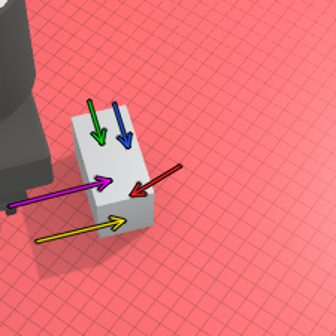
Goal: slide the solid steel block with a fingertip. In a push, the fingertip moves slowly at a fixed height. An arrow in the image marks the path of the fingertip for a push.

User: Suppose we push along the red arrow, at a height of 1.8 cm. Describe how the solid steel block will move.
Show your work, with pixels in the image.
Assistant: The push goes from (180, 166) to (131, 195).
In the image, it goes mostly left.
The center of mass is at (112, 171).
The push's line passes below the center of mass.
Pushing left, below the center of mass, turns it clockwise.
Answer: It slides, and turns clockwise by about 20° (seen from above).
